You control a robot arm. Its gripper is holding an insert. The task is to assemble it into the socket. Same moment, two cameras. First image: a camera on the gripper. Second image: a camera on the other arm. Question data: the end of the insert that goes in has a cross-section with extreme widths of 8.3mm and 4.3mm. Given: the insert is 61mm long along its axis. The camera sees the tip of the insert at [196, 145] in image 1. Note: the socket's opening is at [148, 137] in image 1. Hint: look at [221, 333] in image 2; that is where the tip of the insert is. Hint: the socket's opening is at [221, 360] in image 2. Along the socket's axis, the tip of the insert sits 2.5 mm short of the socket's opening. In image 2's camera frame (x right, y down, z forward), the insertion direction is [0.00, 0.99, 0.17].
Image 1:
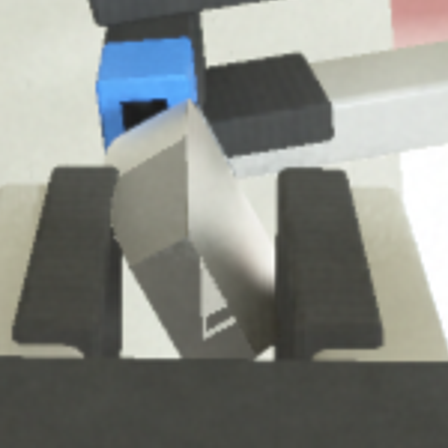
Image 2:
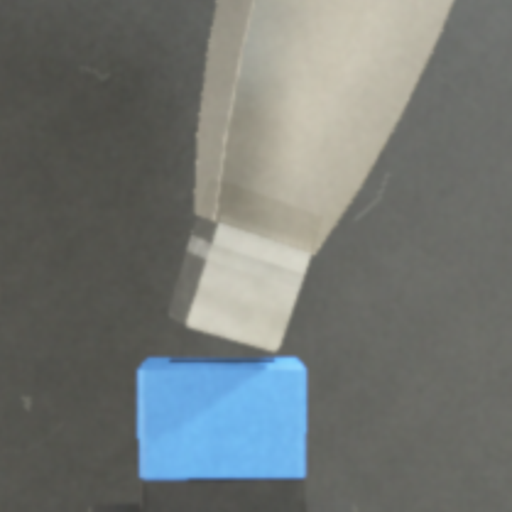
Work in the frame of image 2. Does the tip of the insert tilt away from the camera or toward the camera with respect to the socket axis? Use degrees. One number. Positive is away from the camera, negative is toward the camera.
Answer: 3
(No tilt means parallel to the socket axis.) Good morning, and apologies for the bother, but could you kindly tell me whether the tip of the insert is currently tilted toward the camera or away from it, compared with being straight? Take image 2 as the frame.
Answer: Away
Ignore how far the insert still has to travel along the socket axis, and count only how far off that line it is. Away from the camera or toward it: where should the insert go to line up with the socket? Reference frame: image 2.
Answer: Away from it
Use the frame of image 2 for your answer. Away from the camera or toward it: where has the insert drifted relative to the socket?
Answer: Toward it
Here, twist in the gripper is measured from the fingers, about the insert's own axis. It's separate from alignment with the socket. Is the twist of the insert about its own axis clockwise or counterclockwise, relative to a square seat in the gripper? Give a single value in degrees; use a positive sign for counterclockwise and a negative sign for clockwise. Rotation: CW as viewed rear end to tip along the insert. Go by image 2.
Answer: 30
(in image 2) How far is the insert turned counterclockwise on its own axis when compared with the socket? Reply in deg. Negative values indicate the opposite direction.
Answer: 24
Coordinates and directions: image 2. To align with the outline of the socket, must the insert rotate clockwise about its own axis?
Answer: Yes
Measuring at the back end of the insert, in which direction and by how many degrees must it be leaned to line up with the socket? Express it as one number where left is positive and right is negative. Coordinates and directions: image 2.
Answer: +19°
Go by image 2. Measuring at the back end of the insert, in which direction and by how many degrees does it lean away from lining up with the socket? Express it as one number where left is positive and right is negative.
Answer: -19°
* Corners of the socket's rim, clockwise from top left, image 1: [119, 101], [167, 98], [176, 173], [129, 176]
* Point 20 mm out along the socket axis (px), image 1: [137, 241]
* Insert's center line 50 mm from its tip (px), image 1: [194, 268]
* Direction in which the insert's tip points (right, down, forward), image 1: [0.03, -0.15, 0.99]
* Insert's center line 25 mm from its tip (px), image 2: [326, 18]
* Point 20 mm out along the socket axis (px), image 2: [220, 113]
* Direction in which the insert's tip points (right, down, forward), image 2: [-0.32, 0.93, 0.21]
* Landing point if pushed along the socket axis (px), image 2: [222, 365]
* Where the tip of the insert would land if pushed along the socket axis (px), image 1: [197, 134]
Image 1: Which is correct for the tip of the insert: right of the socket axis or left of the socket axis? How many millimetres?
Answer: Right, 5.0 mm
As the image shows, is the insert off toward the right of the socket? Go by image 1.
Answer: Yes
